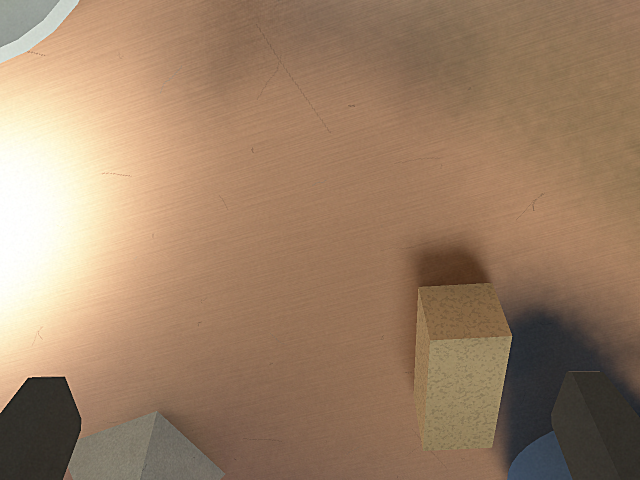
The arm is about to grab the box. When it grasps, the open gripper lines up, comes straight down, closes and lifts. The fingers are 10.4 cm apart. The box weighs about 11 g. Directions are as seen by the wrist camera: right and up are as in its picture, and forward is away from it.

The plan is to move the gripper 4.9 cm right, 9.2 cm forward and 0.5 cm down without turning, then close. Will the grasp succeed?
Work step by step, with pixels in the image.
Open fingertips: (310, 346) and (591, 343)
Their height above the table: 0.9 cm
Way in: clear.
The fingers overlap it by 1.7 cm from their tips.
Width at the pads: 2.6 cm
Once gripped, the pads press on it head-on.
Weight: about 11 g
Center of mass: (456, 369), 0.9 cm horizontally from the middle of where it's gripped
The pads can hold that.
Answer: Yes.

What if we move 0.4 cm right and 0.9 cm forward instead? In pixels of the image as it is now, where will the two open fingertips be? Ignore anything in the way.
(108, 387) and (560, 382)

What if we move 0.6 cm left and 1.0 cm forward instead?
(64, 386) and (513, 382)

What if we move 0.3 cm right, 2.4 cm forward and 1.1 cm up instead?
(124, 330) and (532, 327)
